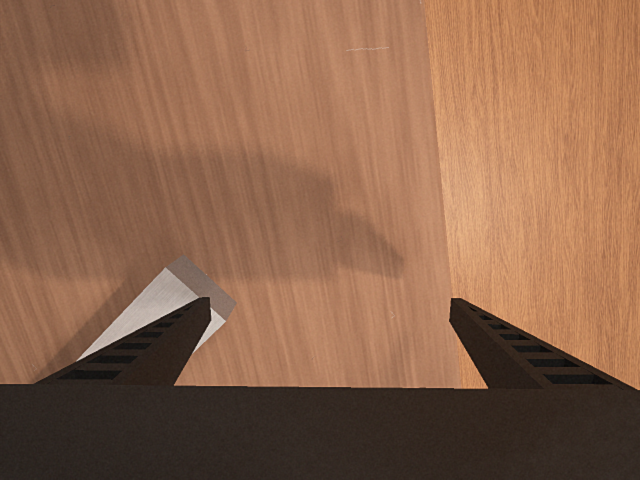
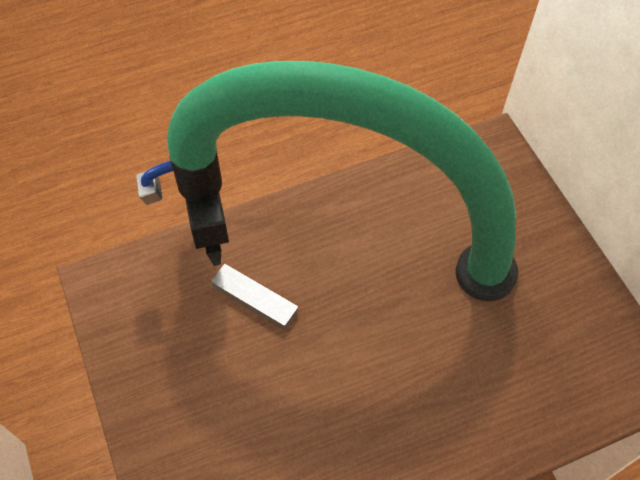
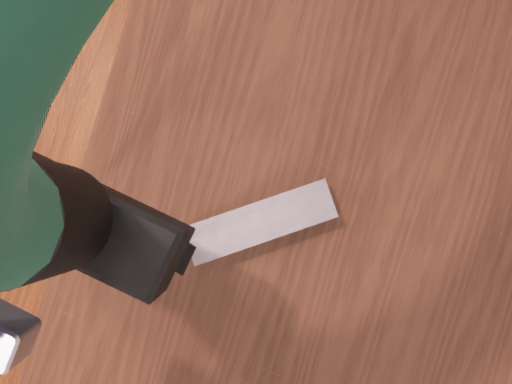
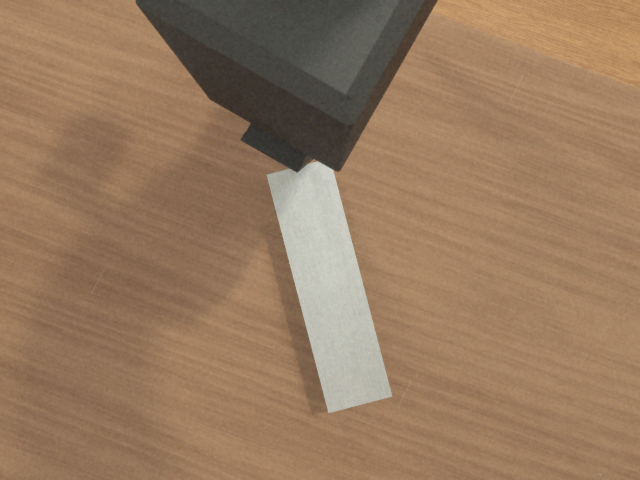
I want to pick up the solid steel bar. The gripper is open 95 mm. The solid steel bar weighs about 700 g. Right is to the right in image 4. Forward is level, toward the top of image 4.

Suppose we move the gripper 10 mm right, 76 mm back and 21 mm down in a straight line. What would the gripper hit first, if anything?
The solid steel bar
